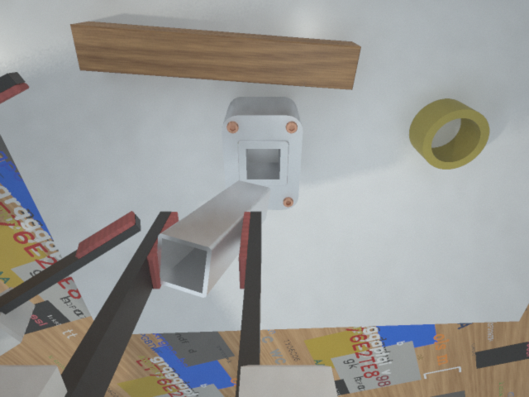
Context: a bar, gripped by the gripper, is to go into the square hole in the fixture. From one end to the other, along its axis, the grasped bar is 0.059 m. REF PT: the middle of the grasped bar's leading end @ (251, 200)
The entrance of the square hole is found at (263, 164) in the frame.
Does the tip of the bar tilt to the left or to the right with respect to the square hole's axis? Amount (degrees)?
16° right

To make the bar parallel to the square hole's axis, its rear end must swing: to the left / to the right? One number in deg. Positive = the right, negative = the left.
16

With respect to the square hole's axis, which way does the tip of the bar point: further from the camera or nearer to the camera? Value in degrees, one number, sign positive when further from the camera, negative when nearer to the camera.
14

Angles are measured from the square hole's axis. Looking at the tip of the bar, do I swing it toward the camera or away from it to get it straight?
Toward

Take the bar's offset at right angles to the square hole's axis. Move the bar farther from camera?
No

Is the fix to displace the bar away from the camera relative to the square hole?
No

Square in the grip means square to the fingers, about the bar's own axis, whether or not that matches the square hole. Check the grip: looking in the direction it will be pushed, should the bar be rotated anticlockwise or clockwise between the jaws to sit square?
It should be rotated anticlockwise between the jaws.

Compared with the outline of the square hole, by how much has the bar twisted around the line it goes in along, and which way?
Clockwise, 7°.

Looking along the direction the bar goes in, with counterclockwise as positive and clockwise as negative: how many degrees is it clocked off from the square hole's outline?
-7°

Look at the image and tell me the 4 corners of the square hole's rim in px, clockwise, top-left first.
(245, 148), (280, 149), (279, 179), (246, 179)

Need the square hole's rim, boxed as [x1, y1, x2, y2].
[245, 148, 280, 179]

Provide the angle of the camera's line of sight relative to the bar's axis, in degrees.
25

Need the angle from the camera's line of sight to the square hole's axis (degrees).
26

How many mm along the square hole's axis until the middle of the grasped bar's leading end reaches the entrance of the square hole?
31.2 mm

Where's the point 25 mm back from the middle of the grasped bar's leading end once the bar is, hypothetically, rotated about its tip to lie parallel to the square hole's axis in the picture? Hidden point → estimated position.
(249, 237)

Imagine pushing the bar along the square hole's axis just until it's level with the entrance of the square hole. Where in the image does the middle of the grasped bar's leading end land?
(253, 167)
